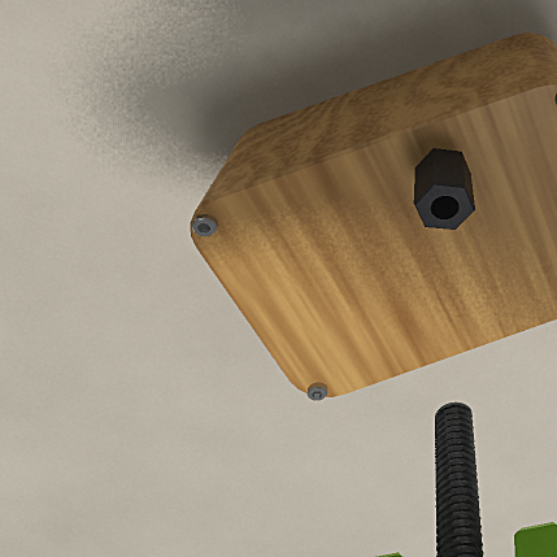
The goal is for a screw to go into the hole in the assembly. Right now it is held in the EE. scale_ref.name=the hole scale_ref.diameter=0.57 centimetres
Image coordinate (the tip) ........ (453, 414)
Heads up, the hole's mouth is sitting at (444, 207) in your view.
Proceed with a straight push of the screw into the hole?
Yes. It's lined up and straight, so push it straight in.
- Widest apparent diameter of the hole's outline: 29 px
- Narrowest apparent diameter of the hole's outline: 23 px
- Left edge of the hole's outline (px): (430, 208)
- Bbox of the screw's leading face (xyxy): [434, 401, 472, 427]
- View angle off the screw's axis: 53°
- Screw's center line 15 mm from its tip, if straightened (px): (459, 548)
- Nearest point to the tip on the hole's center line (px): (454, 414)
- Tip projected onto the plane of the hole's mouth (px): (444, 207)
